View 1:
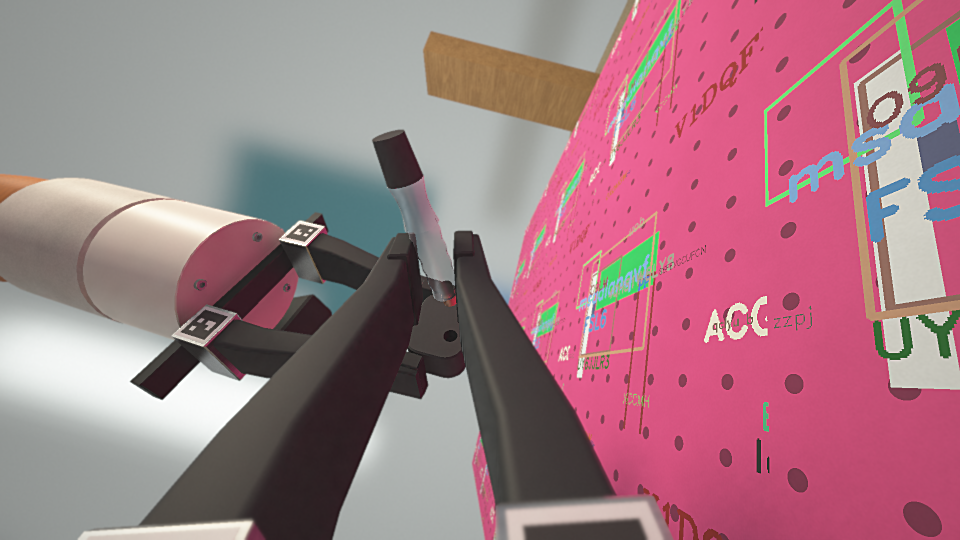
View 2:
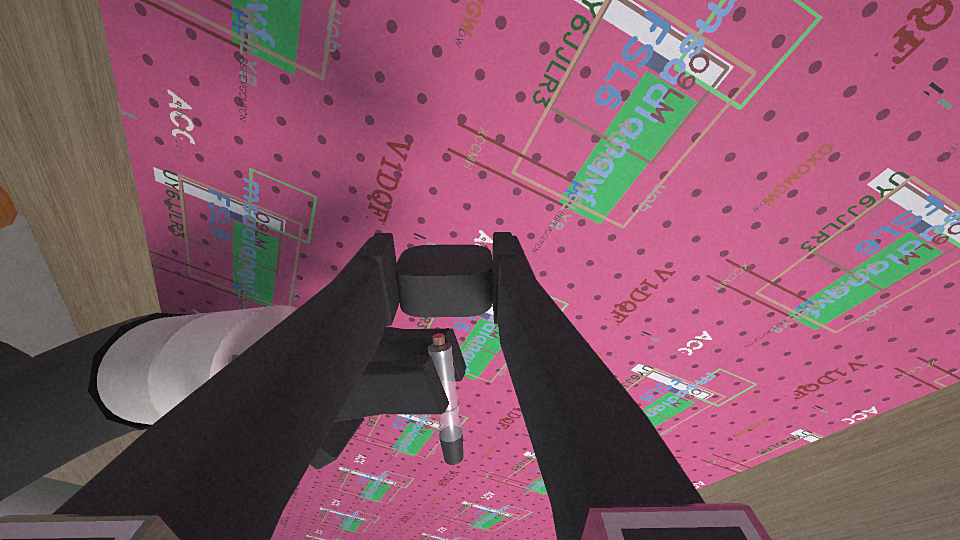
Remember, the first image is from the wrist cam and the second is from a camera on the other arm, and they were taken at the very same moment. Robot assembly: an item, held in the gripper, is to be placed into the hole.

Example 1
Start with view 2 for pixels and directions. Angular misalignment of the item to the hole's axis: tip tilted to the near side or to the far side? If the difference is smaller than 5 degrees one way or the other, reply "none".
far side

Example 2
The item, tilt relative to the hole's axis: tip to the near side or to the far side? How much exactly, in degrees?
far side, 15 degrees

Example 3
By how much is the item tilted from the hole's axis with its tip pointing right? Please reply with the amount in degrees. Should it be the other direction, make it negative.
-3

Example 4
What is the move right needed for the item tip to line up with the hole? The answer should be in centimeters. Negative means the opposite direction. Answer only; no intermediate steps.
0.00

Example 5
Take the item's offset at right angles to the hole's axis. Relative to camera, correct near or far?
Near

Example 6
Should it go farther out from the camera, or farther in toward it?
Farther in toward the camera, 2.1 mm.
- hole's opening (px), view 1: (450, 335)
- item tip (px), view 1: (451, 302)
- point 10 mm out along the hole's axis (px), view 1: (448, 321)
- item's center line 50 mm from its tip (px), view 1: (401, 169)
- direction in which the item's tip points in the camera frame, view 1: [0.23, 0.79, 0.57]
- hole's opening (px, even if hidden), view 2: (434, 290)
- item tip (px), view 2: (438, 335)
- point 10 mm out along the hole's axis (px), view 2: (436, 312)
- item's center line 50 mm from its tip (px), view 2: (451, 439)
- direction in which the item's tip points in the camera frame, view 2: [-0.09, -0.97, -0.20]
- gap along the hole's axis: 2.29 cm
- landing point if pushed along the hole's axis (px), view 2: (434, 288)
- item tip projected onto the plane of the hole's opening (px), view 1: (454, 337)
